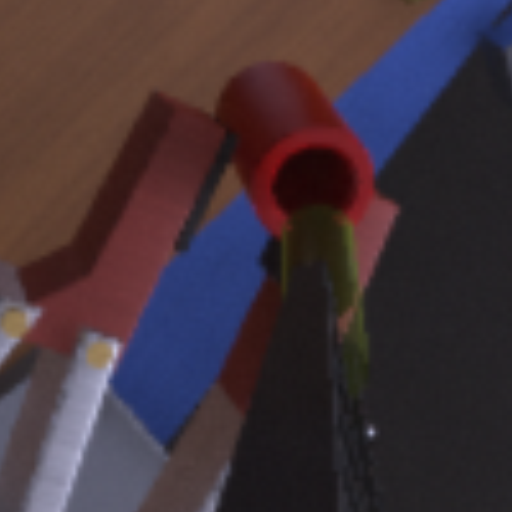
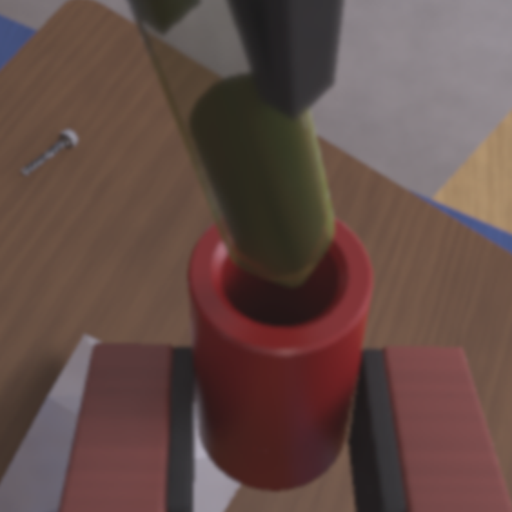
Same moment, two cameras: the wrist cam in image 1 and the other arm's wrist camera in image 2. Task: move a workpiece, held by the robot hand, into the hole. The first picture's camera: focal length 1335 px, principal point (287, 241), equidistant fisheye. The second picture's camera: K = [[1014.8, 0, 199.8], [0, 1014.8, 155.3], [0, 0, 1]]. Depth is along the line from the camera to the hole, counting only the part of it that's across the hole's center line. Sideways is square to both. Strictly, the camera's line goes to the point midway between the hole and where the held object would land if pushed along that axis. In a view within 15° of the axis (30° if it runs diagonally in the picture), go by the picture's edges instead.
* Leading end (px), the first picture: (316, 212)
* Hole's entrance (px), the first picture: (313, 187)
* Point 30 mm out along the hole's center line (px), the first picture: (365, 272)
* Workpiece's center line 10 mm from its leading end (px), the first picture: (317, 239)
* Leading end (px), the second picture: (292, 275)
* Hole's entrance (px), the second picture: (279, 271)
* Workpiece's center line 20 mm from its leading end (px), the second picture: (259, 165)
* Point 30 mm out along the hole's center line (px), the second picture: (290, 67)
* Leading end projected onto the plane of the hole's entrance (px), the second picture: (291, 291)
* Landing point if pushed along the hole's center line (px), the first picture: (311, 204)
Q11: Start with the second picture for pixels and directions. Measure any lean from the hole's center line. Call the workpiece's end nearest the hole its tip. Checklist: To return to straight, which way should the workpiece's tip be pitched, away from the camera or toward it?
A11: The tip should be pitched 7° toward the camera.
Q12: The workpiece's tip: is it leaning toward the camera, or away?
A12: away
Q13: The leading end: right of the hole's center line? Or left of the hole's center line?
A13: Right
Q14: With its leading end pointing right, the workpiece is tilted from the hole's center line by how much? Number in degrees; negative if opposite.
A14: 10
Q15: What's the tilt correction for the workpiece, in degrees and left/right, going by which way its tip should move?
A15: 10° left
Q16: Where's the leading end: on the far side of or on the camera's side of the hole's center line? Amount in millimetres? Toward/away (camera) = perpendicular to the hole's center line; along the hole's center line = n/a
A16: 2.5 mm to the camera's side
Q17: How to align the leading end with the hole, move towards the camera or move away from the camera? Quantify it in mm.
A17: 2.5 mm away
